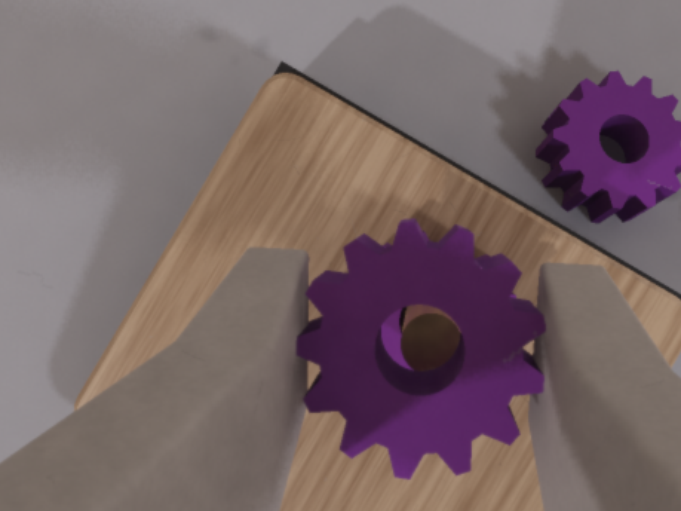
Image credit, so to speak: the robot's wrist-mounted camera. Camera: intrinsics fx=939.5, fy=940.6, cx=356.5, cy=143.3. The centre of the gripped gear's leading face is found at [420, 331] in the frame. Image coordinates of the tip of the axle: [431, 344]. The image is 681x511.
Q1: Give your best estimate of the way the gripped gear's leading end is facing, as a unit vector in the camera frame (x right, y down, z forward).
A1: [0.07, 0.05, 1.00]
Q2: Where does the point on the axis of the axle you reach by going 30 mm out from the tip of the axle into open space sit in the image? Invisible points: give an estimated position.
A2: [433, 393]
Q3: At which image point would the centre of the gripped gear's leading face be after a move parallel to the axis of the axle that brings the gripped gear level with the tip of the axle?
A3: [420, 324]
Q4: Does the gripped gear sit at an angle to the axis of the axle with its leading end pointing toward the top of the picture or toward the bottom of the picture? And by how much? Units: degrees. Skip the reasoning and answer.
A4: 1 degree up
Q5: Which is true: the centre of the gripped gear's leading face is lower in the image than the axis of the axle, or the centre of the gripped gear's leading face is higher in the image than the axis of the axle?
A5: higher
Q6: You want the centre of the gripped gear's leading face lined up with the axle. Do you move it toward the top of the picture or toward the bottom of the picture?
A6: down
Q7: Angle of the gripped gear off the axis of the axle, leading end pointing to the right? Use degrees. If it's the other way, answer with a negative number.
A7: 0
